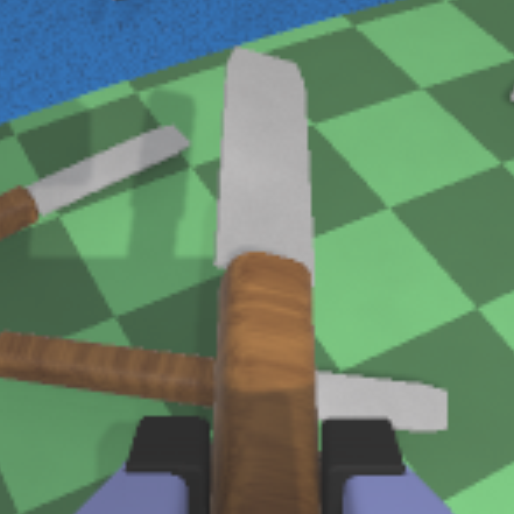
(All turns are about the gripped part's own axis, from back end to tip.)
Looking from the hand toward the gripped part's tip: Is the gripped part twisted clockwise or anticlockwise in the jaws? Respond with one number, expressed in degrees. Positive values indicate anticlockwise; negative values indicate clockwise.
-19

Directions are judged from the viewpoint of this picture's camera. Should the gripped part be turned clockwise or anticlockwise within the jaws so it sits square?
Anticlockwise
